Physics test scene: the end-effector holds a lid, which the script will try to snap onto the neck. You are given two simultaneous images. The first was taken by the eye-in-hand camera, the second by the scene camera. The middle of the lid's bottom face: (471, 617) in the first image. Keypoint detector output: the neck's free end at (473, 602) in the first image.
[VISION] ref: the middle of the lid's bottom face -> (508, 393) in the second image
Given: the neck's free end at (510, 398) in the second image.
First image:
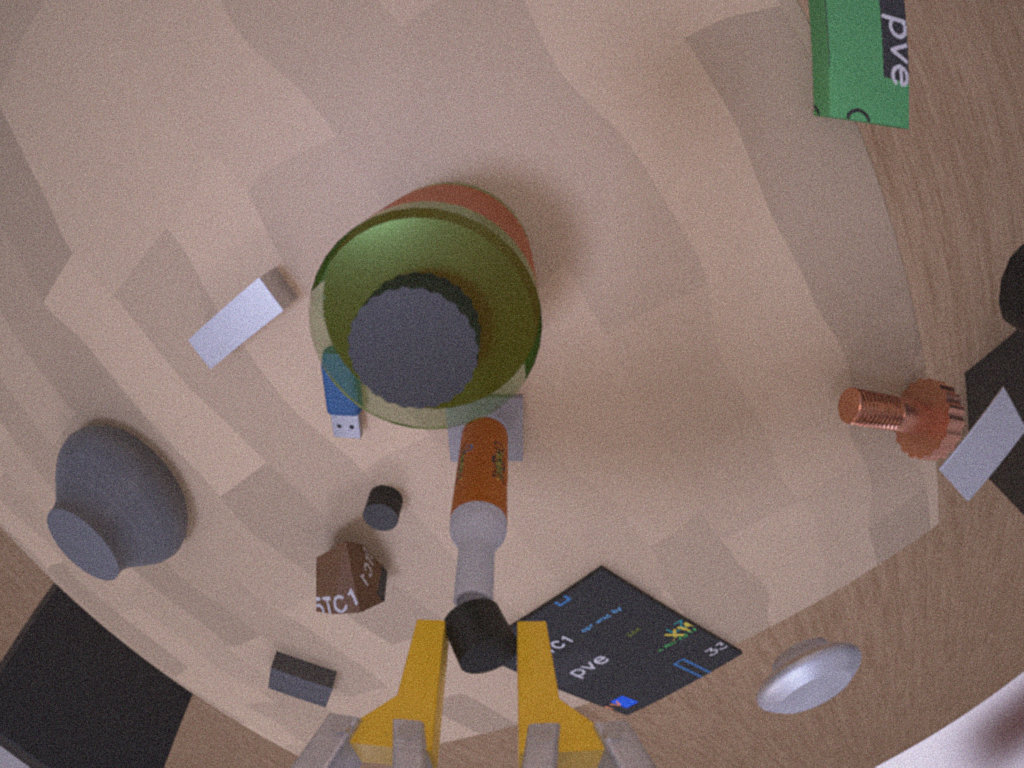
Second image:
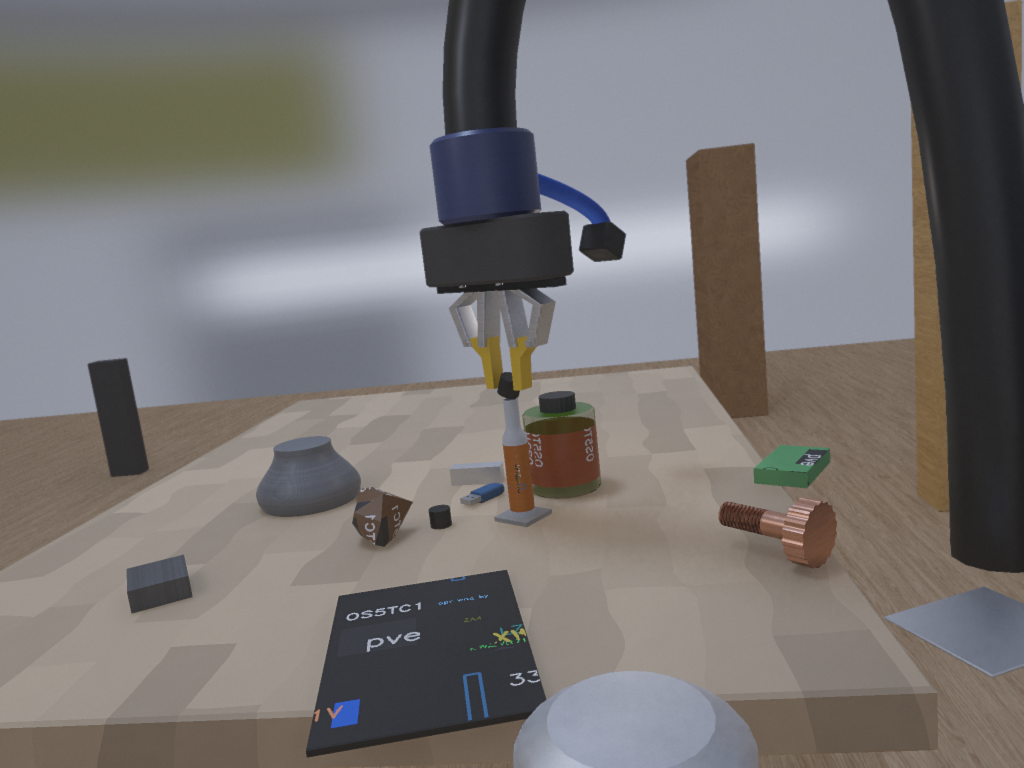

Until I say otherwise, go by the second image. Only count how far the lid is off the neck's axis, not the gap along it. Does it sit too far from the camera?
No.

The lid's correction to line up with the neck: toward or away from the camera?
Away

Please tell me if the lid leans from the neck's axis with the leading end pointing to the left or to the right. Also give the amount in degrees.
left, 17 degrees

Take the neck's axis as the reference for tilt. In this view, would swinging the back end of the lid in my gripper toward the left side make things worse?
No

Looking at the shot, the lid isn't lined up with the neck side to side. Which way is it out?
Left

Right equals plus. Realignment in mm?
1.2 mm

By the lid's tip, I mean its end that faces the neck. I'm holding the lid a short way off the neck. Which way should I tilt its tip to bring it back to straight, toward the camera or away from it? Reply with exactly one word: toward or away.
toward

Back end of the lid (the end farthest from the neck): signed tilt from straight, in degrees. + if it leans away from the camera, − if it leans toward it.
-16°

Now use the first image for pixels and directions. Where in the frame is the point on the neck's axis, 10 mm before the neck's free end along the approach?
(471, 632)

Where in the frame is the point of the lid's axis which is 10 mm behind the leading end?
(484, 645)

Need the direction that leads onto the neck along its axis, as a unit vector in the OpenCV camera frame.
[-0.01, -0.46, 0.89]

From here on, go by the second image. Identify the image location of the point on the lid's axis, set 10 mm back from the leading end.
(510, 381)

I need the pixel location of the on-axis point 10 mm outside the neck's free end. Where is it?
(508, 385)

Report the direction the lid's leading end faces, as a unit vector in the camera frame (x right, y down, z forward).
[-0.20, 0.88, 0.43]

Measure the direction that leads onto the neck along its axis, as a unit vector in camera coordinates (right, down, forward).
[0.11, 0.98, 0.18]

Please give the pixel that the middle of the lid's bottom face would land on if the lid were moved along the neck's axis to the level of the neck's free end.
(508, 399)

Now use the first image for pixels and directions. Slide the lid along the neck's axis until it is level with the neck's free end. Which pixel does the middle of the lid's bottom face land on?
(471, 605)

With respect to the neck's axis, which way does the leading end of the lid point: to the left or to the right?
left

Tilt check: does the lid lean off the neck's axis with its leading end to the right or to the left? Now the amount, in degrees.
left, 23 degrees
